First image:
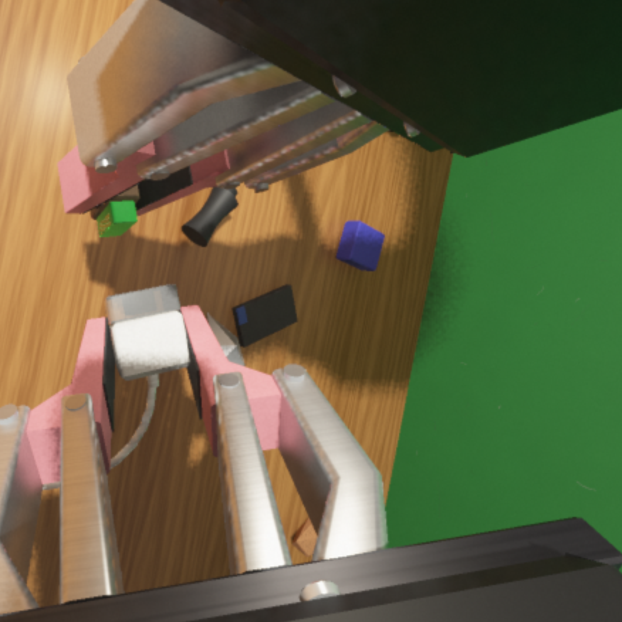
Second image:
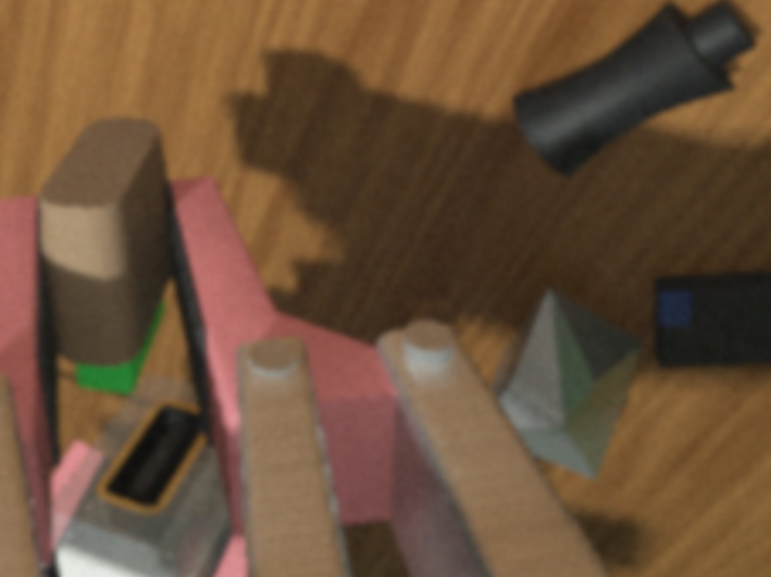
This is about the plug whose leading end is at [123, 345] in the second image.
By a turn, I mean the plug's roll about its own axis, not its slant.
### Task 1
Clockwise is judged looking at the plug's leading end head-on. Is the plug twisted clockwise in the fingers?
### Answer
no
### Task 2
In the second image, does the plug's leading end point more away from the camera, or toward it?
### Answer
away
